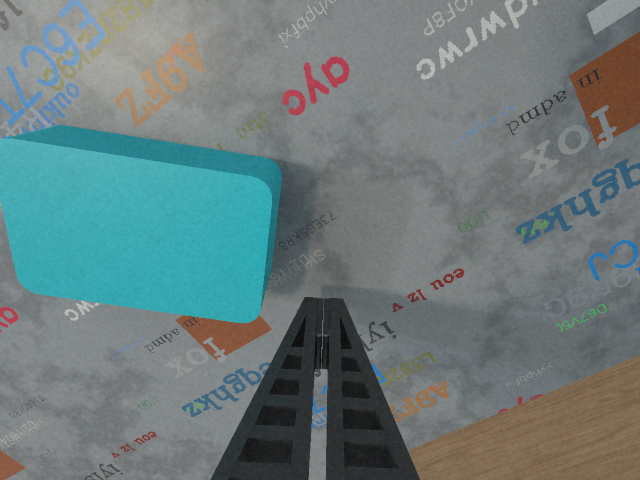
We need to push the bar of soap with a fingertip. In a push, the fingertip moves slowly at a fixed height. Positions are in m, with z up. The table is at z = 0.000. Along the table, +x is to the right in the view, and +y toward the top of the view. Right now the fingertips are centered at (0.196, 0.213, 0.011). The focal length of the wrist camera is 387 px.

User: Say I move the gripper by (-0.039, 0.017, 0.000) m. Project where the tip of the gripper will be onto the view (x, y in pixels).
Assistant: (213, 273)

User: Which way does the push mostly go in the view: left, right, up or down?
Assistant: left

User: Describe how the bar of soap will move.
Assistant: It slides, and turns clockwise by about 5° (seen from above).

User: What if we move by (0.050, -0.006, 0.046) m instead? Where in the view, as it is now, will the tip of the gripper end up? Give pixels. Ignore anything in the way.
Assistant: (510, 441)
